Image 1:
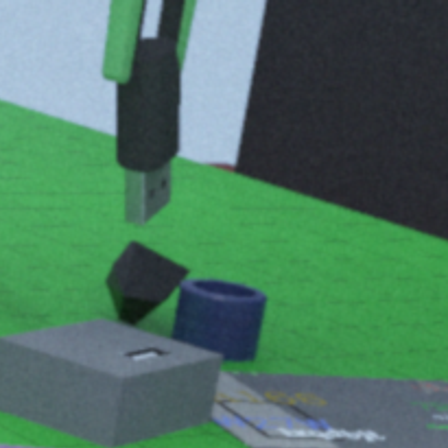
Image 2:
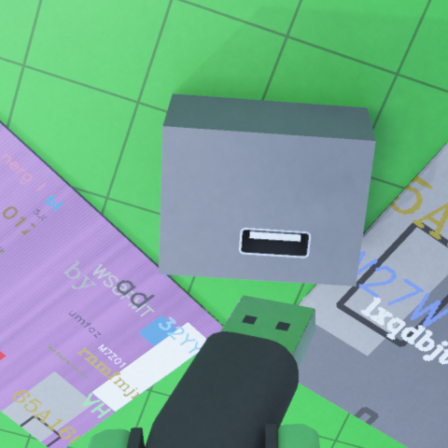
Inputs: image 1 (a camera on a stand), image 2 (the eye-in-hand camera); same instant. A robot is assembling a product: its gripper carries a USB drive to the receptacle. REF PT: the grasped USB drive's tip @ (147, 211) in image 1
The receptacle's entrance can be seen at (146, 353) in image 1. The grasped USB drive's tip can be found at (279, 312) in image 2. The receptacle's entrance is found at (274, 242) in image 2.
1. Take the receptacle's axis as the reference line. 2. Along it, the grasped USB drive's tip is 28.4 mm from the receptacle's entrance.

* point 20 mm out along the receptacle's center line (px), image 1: (163, 259)
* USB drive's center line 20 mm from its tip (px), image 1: (148, 120)
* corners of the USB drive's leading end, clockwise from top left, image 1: (123, 221), (152, 197), (171, 202), (143, 226)
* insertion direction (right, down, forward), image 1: [-0.13, 0.92, 0.38]
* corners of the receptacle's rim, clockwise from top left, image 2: (242, 229), (309, 233), (306, 256), (240, 252)
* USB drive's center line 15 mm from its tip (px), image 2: (244, 376)
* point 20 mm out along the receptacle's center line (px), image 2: (274, 308)
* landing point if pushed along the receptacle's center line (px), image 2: (278, 216)
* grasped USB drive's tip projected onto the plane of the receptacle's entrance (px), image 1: (124, 346)
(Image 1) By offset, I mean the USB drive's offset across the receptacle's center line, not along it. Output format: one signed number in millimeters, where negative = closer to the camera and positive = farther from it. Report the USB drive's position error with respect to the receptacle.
3.2
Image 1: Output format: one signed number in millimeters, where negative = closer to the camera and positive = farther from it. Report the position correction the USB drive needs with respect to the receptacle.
-3.2
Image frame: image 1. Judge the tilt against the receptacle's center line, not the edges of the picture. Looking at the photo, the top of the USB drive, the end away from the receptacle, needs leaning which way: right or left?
right
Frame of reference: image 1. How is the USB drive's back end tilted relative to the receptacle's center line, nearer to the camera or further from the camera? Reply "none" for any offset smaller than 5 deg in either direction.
nearer
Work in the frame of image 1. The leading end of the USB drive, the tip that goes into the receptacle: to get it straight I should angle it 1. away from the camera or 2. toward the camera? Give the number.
2
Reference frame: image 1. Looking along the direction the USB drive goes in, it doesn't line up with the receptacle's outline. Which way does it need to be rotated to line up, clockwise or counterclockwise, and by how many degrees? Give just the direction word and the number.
clockwise 6
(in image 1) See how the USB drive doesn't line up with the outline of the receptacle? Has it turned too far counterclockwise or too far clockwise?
counterclockwise
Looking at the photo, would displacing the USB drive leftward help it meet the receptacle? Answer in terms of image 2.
Yes
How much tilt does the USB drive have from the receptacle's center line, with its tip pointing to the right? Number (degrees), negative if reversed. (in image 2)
19
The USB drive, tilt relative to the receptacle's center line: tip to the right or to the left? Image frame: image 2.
right
